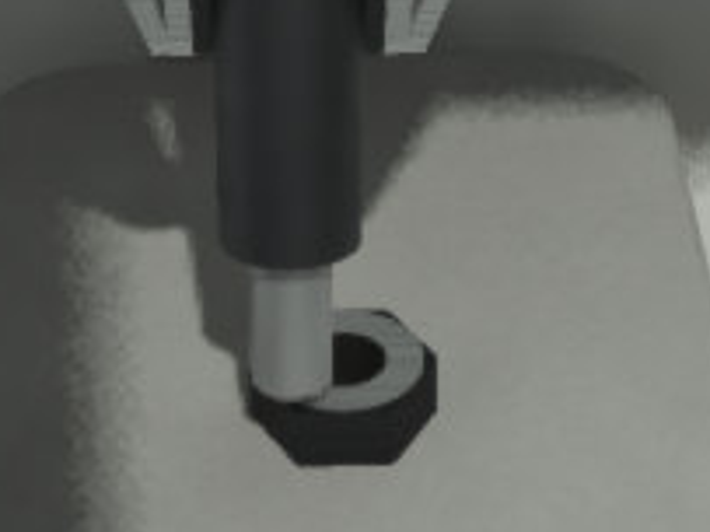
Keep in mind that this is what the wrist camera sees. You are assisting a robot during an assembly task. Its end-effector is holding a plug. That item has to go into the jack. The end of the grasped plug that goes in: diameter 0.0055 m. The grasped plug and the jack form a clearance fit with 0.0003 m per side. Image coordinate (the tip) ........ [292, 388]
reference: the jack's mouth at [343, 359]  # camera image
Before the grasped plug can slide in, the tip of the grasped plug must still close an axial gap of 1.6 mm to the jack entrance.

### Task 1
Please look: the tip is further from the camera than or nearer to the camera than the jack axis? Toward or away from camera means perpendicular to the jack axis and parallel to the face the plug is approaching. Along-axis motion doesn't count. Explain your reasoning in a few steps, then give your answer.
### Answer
Tip at [292, 388], jack at [343, 359]
Gap along the axis ≈ 1.6 mm
Pushed straight in, it lands at [292, 406]
Its miss has a component of 44.9 px nearer to the camera
Scale that way ≈ 9.1 px/mm
Offset = 44.9 / 9.1 = 4.9 mm
Final answer: Nearer
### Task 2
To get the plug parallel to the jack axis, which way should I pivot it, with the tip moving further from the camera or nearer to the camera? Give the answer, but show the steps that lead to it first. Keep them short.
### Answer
Tip at [292, 388]
20 mm back along its center line: [289, 107]
If it were straight, that would be at [281, 132]
The difference has a component of 29.0 px further from the camera
At about 8.7 px/mm, that's 29.0 / 8.7 = 3.3 mm
Its rear end leans asin(3.3 / 20) = 9° that way, so its tip points nearer to the camera
Final answer: Further
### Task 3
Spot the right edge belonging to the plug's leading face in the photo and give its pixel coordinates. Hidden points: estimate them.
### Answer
[320, 387]
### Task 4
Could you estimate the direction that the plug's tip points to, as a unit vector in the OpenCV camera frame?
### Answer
[0.01, 0.84, 0.55]
